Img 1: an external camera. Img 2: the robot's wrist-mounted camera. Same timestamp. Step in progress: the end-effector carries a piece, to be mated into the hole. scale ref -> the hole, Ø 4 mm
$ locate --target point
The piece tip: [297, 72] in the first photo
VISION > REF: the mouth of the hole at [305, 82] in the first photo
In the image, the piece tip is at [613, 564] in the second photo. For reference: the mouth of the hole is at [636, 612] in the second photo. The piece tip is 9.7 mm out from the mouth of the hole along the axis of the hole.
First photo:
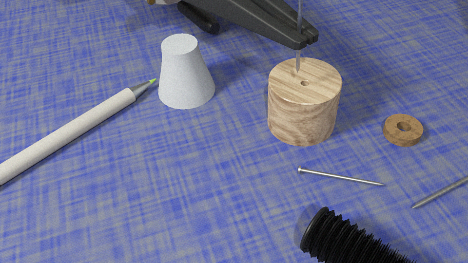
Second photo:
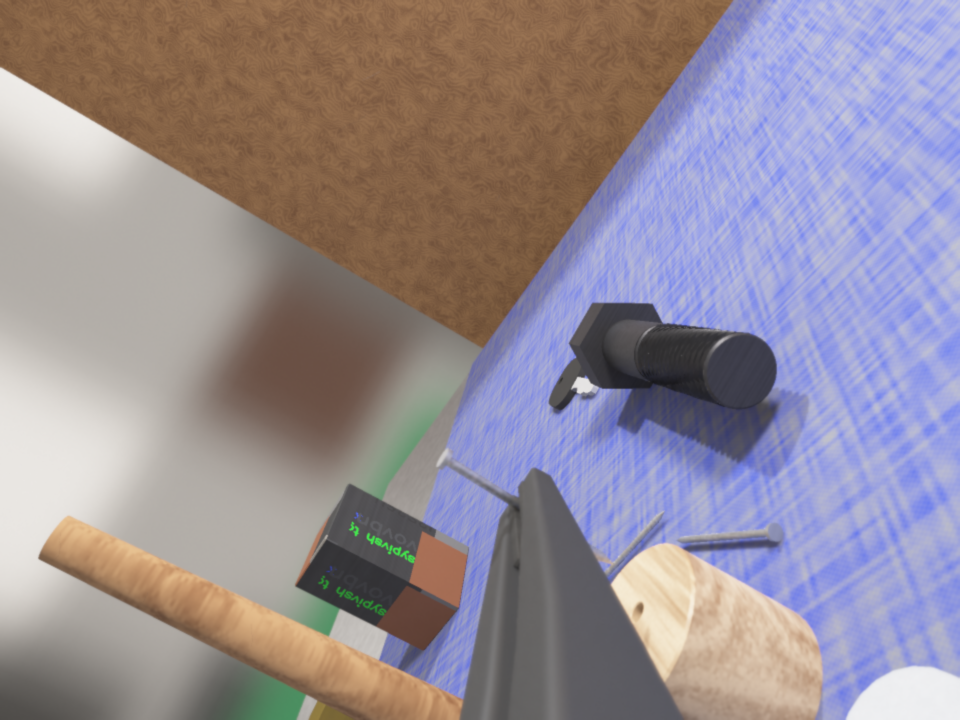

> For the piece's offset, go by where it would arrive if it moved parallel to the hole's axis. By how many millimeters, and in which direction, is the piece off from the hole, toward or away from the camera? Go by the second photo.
2.2 mm toward the camera
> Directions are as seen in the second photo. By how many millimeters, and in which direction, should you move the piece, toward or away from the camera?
2.2 mm away from the camera
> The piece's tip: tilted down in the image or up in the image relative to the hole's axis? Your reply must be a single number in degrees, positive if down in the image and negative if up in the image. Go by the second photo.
3
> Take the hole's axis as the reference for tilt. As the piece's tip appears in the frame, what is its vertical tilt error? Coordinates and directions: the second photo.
Tip tilted down
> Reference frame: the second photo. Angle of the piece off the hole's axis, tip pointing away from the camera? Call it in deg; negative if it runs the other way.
1
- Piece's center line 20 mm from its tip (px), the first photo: [299, 35]
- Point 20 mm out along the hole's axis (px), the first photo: [308, 47]
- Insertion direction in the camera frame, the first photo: [0.04, 0.69, 0.73]
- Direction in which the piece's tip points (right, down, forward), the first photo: [0.08, 0.65, 0.75]
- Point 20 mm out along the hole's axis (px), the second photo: [549, 565]
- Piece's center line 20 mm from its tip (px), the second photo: [526, 510]
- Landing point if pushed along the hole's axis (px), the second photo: [655, 587]
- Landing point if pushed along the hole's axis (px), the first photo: [296, 88]
